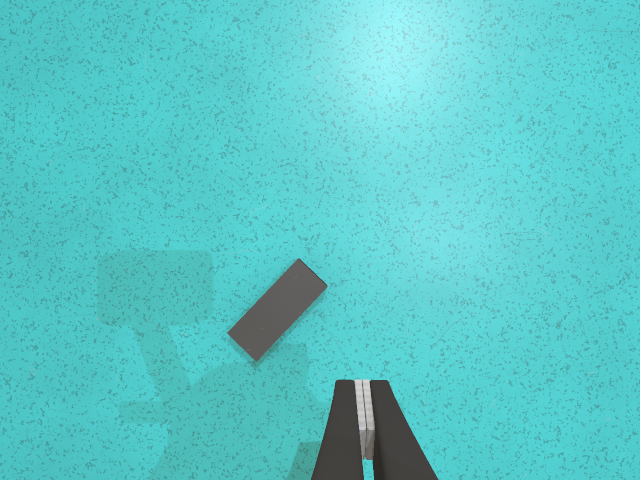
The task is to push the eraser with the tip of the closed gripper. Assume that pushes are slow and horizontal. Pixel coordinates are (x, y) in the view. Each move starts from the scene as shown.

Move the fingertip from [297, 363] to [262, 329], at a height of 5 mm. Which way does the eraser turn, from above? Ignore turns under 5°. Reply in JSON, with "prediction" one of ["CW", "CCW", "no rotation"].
{"prediction": "CW"}

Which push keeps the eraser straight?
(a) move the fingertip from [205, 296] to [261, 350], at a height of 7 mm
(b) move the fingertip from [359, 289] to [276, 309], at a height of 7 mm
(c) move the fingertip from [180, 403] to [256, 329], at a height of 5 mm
(c)

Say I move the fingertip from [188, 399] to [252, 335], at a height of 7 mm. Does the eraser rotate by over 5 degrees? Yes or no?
No
